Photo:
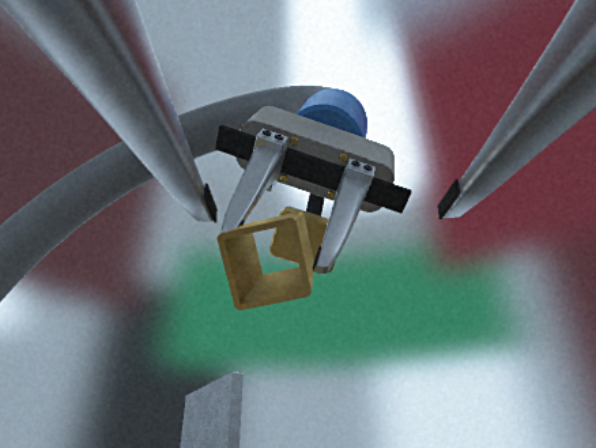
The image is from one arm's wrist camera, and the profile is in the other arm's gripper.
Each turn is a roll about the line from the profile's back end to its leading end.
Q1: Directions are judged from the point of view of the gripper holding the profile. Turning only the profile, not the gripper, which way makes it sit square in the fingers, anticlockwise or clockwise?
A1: anticlockwise
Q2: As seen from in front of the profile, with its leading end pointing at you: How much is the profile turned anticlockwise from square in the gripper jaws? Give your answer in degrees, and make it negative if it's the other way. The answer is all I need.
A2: 31
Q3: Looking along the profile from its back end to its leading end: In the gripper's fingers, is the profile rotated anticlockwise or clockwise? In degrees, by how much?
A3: clockwise, 31°
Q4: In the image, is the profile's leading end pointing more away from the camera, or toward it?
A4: toward
